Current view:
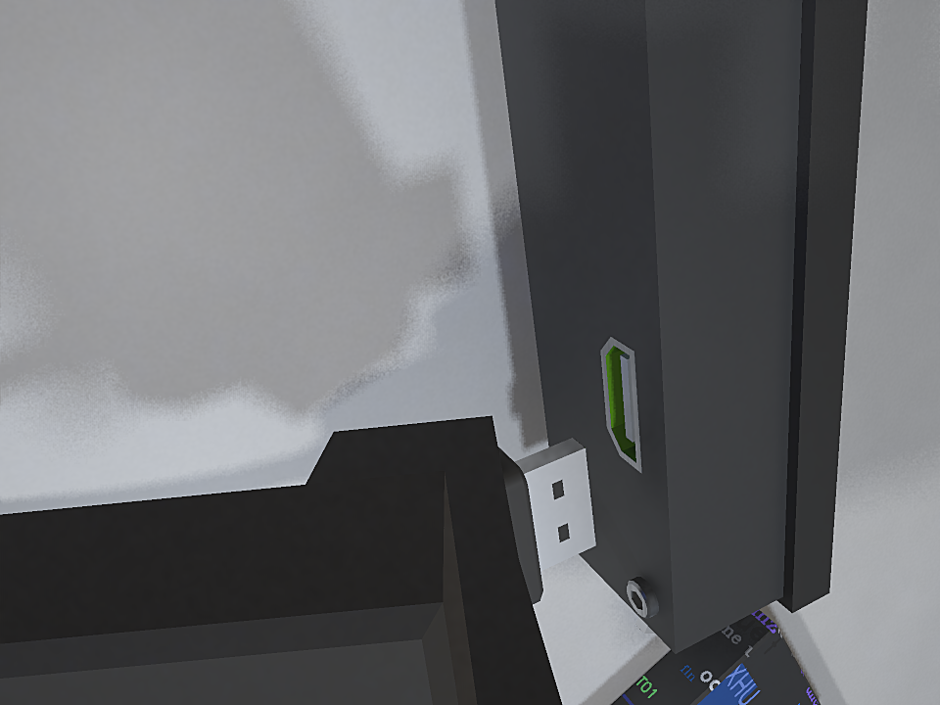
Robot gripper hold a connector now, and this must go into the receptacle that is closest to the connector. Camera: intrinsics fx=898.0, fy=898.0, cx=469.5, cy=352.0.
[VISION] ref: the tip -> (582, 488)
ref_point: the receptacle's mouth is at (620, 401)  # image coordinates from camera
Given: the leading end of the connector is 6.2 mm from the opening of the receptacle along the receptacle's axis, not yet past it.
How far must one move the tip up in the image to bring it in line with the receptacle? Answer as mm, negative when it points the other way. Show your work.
Tip at (582, 488), receptacle at (620, 401)
Gap along the axis ≈ 6.2 mm
Pushed straight in, it lands at (626, 468)
Its miss has a component of 63.8 px down in the image
Scale that way ≈ 8.61 px/mm
Offset = 63.8 / 8.61 = 7.4 mm
Final answer: 7.4
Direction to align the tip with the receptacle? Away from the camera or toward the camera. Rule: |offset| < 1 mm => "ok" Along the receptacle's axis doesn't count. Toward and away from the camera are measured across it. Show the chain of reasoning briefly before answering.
Tip at (582, 488), receptacle at (620, 401)
Gap along the axis ≈ 6.2 mm
Pushed straight in, it lands at (626, 468)
Its miss has a component of 22.3 px away from the camera
Scale that way ≈ 3.8 px/mm
Offset = 22.3 / 3.8 = 5.9 mm
Final answer: Toward
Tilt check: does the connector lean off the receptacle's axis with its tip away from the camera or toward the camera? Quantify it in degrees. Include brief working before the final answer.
Tip at (582, 488)
10 mm back along its center line: (507, 520)
If it were straight, that would be at (507, 520)
The difference has a component of 0.0 px toward the camera
At about 2.66 px/mm, that's 0.0 / 2.66 = 0.0 mm
Its rear end leans asin(0.0 / 10) = 0° that way
Final answer: 0°
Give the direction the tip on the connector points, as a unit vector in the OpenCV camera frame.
[0.89, -0.32, 0.33]
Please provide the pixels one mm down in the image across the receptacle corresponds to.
8.7
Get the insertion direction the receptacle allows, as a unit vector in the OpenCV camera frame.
[0.89, -0.32, 0.33]
